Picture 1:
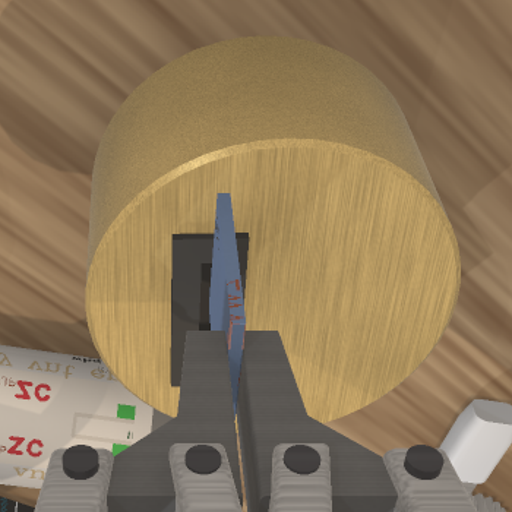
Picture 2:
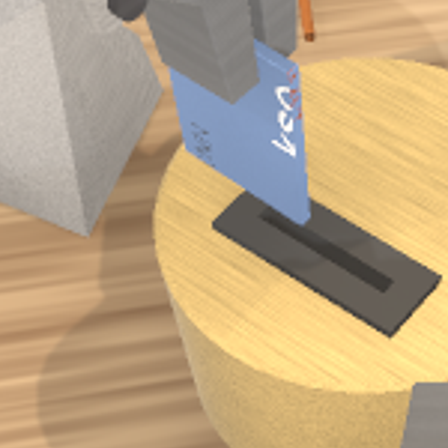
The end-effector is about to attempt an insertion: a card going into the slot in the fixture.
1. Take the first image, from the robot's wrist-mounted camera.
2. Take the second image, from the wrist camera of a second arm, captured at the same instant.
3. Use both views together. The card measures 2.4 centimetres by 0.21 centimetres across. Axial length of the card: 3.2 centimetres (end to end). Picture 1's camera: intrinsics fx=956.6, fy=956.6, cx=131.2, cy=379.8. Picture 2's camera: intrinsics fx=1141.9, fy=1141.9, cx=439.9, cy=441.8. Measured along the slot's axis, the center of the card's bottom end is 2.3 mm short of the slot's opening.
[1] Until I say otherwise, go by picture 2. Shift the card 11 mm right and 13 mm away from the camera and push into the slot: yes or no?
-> No. That move goes the wrong way. Move the card 11 mm right and 13 mm towards the camera. Then slide it straight in.
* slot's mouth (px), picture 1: (207, 317)
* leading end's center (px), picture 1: (218, 251)
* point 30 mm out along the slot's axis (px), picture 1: (218, 436)
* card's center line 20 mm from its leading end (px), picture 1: (226, 330)
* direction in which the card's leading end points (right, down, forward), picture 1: [0.00, -0.71, 0.71]
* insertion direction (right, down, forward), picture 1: [0.00, -0.69, 0.73]
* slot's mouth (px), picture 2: (325, 248)
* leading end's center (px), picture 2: (247, 184)
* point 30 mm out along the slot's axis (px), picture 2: (312, 106)
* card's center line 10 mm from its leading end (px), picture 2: (240, 140)
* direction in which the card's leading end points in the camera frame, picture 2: [-0.05, 0.46, 0.89]
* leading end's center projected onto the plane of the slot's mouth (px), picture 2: (248, 194)
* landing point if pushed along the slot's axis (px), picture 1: (218, 244)
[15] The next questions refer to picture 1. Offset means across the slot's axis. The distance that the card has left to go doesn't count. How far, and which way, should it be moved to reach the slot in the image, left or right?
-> 3 mm left
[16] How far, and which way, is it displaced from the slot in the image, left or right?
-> 3 mm right
